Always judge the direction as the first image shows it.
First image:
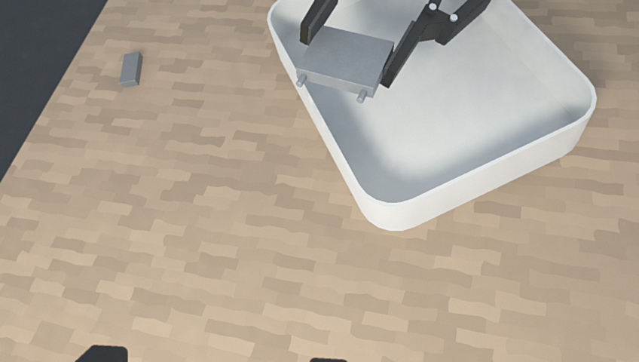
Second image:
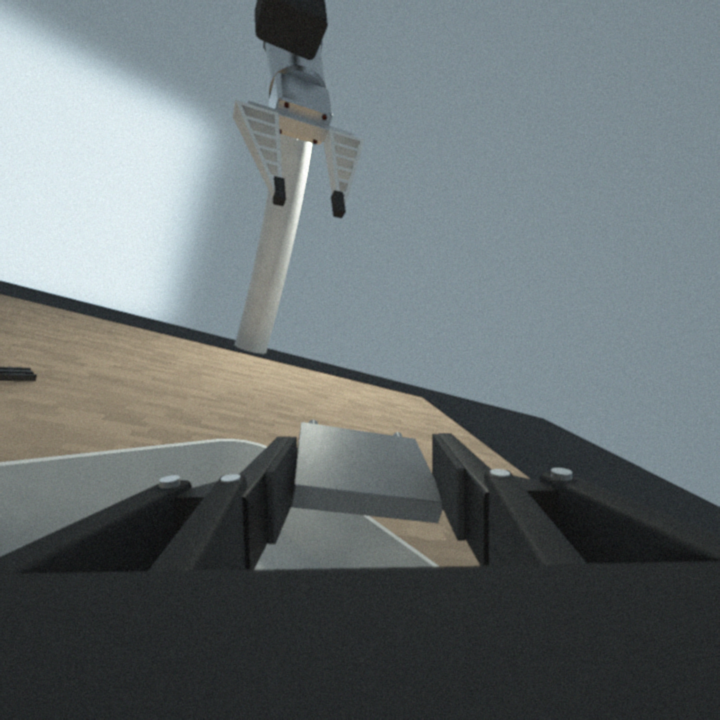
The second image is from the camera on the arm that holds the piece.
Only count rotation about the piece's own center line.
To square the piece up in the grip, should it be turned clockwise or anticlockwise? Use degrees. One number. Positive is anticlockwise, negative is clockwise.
-13

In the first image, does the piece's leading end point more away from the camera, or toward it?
Toward
